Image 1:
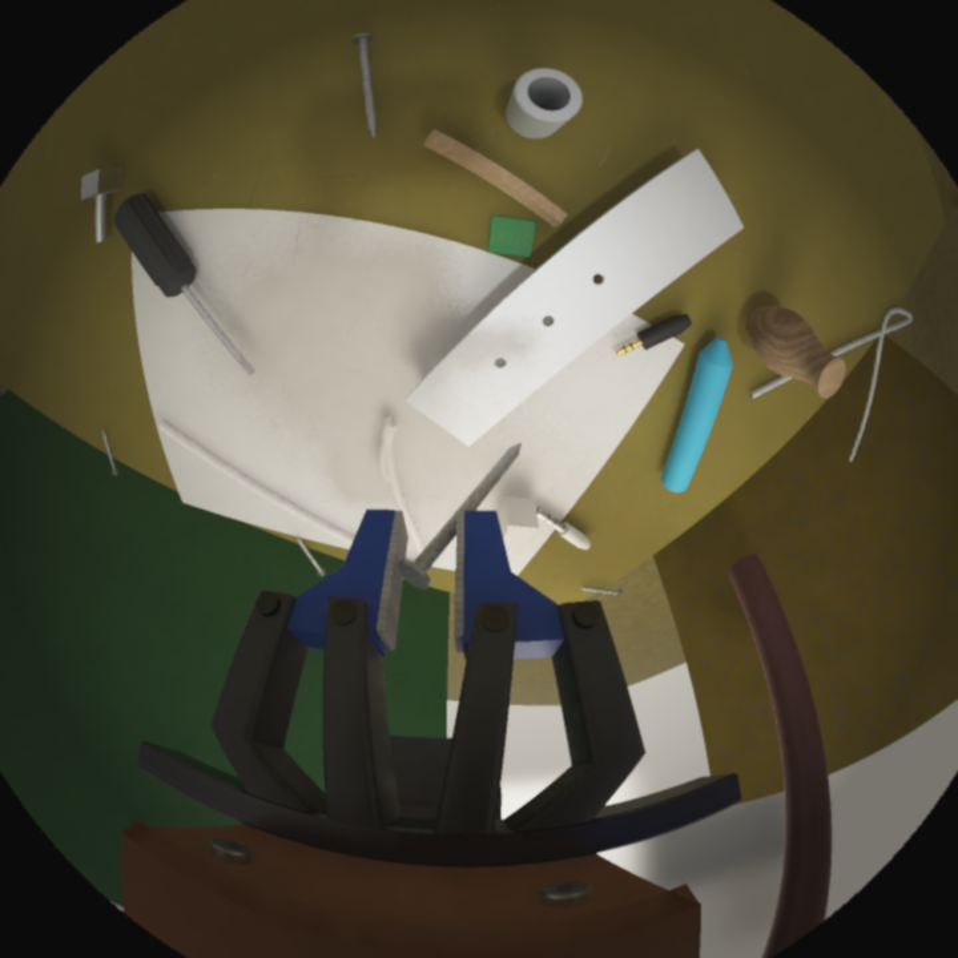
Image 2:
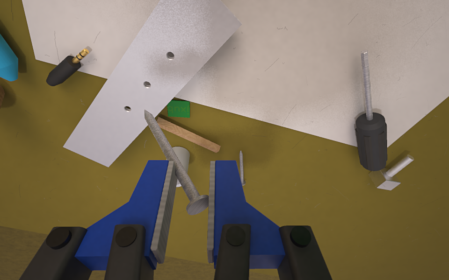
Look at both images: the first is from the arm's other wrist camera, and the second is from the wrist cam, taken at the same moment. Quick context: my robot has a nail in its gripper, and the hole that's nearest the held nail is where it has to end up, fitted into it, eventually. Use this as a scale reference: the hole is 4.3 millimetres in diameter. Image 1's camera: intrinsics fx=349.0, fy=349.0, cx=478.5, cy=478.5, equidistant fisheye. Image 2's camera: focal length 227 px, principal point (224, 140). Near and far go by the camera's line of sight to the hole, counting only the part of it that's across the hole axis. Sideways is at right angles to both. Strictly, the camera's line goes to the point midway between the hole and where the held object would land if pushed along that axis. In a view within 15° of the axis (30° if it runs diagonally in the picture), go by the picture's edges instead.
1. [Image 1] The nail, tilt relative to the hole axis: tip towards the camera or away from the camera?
away
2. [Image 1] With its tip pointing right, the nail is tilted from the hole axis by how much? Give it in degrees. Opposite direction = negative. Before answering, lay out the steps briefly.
Tip at (521, 442)
50 mm back along its center line: (416, 570)
If it were straight, that would be at (546, 604)
The difference has a component of 124.1 px left
At about 5.12 px/mm, that's 124.1 / 5.12 = 24.2 mm
Its back end leans asin(24.2 / 50) = 29° that way, so its tip points right
So: 29
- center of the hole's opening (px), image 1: (500, 363)
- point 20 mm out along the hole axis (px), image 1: (504, 385)
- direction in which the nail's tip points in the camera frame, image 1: [0.49, -0.57, 0.66]
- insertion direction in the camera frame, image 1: [-0.02, -0.69, 0.72]
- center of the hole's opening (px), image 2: (170, 55)
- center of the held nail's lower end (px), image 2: (144, 110)
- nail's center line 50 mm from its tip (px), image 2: (197, 202)
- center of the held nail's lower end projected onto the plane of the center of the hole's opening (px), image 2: (166, 55)
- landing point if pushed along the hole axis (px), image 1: (505, 363)
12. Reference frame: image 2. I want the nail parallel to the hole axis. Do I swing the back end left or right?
left
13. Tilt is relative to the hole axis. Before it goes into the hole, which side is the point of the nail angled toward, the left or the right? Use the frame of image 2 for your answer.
It's angled toward the left.
